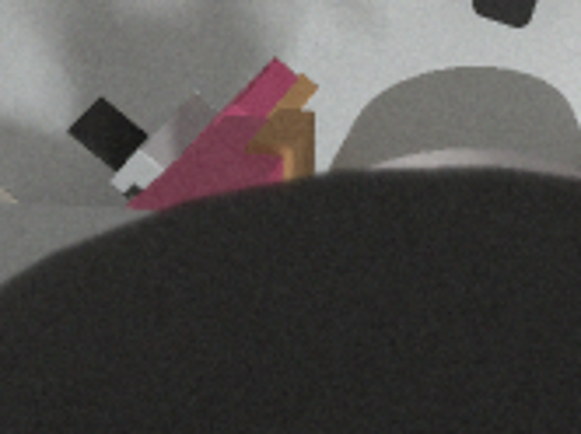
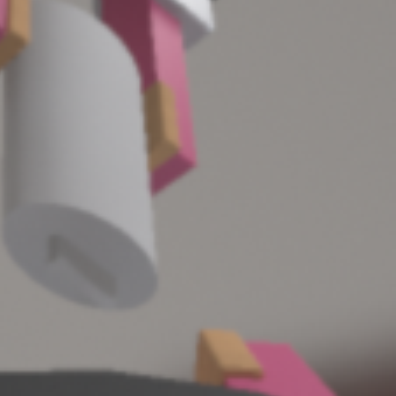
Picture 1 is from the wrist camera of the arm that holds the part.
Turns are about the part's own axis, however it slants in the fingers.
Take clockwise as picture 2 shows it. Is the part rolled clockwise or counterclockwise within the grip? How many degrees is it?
Clockwise, 10°
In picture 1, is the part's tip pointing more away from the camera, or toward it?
Away
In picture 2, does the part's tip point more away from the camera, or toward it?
Toward
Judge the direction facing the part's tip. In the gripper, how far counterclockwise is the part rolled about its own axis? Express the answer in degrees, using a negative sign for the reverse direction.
-10
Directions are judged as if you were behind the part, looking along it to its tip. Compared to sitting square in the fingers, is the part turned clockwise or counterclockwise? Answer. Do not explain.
Counterclockwise
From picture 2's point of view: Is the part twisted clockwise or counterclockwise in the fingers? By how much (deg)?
Clockwise, 10°
